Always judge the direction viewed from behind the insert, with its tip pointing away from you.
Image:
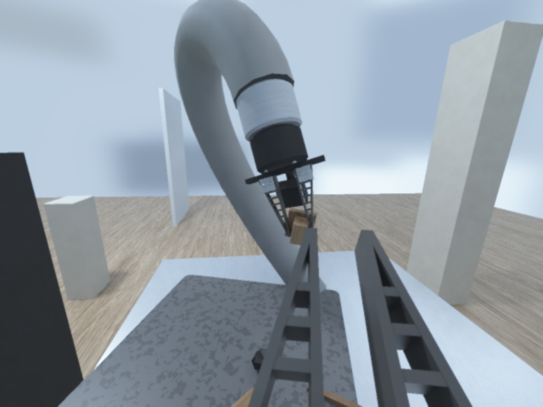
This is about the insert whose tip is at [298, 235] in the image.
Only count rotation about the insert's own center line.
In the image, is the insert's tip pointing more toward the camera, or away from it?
toward

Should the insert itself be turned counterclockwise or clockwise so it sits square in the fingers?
clockwise

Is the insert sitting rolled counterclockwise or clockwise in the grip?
counterclockwise
